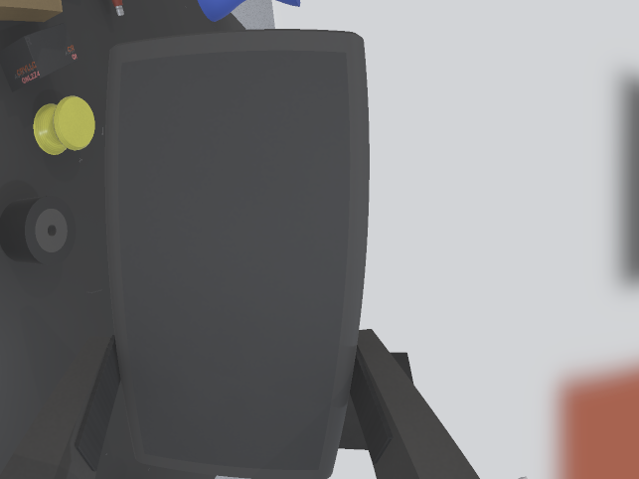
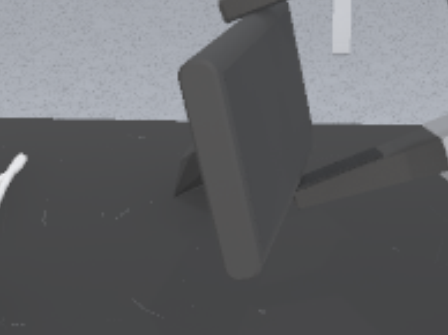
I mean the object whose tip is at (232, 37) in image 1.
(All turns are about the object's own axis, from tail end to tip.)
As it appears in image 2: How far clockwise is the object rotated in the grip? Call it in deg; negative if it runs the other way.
+8.5

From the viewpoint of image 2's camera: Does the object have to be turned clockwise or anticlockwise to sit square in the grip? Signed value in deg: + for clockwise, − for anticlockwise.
-8.5

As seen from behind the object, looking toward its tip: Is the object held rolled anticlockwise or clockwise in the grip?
Anticlockwise

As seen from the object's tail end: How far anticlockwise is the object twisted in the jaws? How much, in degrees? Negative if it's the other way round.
+8.5

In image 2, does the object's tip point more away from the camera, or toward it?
Toward

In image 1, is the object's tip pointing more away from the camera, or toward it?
Away
